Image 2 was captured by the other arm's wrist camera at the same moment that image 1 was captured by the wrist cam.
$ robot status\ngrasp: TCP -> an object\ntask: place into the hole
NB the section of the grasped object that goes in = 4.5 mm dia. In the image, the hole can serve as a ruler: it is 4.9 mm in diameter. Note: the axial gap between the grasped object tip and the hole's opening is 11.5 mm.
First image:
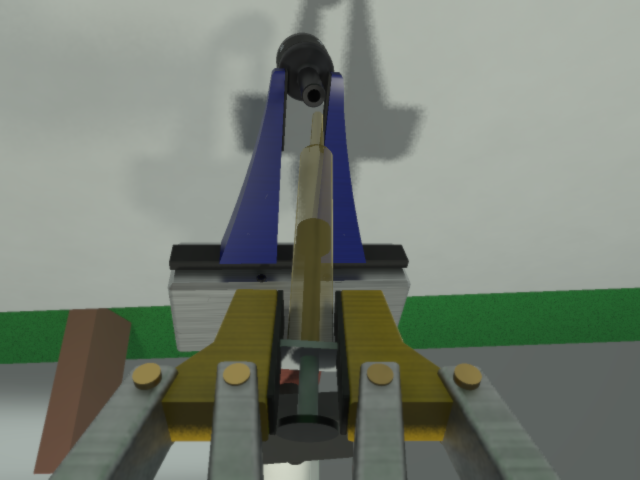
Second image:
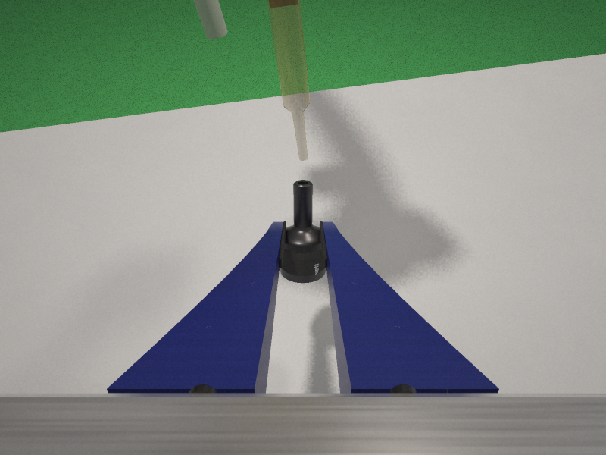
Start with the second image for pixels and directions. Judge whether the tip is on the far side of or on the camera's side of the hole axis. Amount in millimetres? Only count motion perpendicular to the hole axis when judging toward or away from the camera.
camera's side, 3.0 mm
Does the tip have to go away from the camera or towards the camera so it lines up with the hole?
away
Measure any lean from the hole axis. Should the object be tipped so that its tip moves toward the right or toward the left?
Its tip should move toward the left.
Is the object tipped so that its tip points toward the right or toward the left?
Its tip points toward the right.
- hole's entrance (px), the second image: (302,183)
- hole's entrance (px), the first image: (313,95)
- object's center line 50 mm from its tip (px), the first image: (314,222)
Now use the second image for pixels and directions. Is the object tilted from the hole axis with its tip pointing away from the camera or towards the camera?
away
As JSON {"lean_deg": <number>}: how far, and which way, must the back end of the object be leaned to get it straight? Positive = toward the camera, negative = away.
{"lean_deg": -13.3}
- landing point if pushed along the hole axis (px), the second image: (303,184)
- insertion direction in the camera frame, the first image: [-0.13, -0.60, 0.79]
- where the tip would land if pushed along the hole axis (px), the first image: (313,104)
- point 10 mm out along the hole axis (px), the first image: (317,105)
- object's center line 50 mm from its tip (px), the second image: (285,16)
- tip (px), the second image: (303,158)
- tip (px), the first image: (317,115)
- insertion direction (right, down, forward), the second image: [0.00, 0.91, 0.42]
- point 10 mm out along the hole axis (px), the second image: (302,160)
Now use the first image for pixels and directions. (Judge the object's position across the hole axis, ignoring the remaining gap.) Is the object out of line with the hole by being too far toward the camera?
No
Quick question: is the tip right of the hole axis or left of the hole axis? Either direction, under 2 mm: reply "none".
none
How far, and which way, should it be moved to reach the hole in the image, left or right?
0.9 mm right
